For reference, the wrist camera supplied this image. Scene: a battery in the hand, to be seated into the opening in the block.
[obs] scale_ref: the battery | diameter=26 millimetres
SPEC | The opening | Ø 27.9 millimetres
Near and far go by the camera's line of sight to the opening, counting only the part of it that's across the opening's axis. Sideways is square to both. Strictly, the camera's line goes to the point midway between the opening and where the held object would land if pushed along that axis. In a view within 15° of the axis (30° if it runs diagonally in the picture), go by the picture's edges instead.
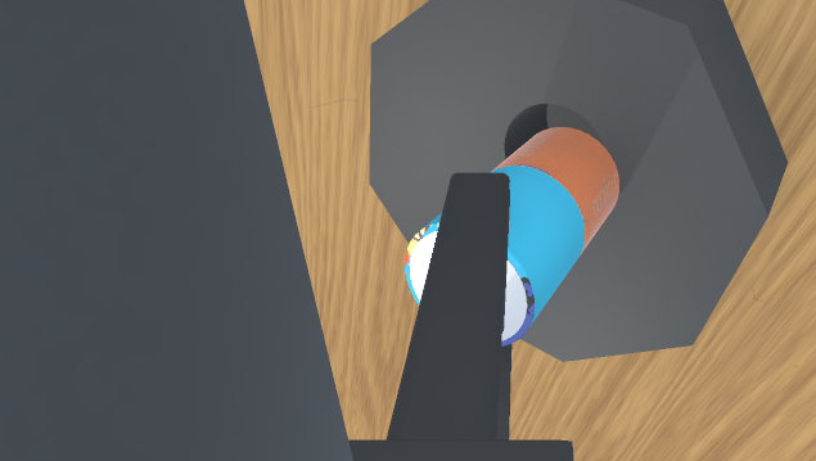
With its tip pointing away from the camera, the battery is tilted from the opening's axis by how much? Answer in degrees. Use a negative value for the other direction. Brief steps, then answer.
If it were straight, the battery would be seen about 36° from end-on
It's seen about 31° from end-on
Its tail end leans 36 - 31 = 5° nearer to the camera, so its tip points further from the camera
=> +5
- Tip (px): x=567, y=179
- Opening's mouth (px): x=554, y=159
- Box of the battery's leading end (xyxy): [518, 126, 620, 227]
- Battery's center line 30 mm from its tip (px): x=514, y=237
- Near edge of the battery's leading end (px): x=602, y=144
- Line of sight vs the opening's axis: 36°
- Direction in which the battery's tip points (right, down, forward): [0.41, -0.50, 0.76]
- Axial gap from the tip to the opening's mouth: 3.5 mm
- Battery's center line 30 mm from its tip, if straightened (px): x=507, y=243
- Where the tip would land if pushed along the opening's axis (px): x=573, y=173
